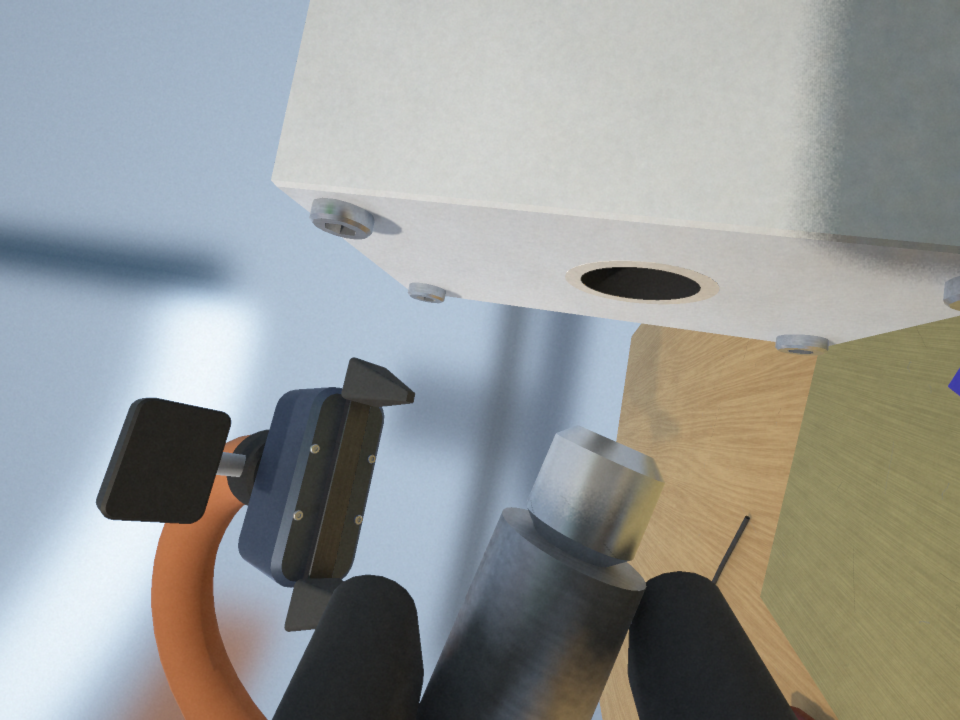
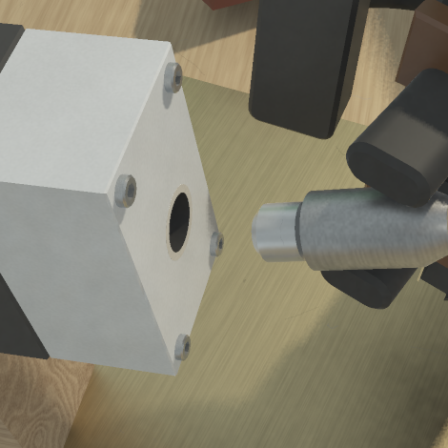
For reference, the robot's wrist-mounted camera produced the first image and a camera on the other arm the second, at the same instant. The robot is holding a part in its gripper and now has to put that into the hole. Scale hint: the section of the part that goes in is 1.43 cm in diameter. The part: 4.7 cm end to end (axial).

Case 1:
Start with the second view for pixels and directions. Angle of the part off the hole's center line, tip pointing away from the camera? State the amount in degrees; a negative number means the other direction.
11
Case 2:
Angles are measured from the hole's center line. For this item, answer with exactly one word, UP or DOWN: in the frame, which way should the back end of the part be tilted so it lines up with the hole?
DOWN
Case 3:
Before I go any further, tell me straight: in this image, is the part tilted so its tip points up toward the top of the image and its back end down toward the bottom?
No
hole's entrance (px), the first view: [638, 285]
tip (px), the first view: [615, 441]
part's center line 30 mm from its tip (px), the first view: [520, 664]
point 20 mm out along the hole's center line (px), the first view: [614, 438]
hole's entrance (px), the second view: [179, 222]
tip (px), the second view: [260, 233]
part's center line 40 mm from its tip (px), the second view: [421, 225]
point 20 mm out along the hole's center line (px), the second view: [258, 232]
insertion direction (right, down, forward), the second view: [-0.98, -0.12, 0.14]
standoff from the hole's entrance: 20 mm
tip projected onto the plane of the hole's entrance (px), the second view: [179, 223]
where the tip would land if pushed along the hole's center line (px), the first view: [639, 285]
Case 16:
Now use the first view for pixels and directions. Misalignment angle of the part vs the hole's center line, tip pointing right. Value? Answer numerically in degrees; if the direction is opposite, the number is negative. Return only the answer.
14
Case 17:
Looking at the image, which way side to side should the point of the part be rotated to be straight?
Left
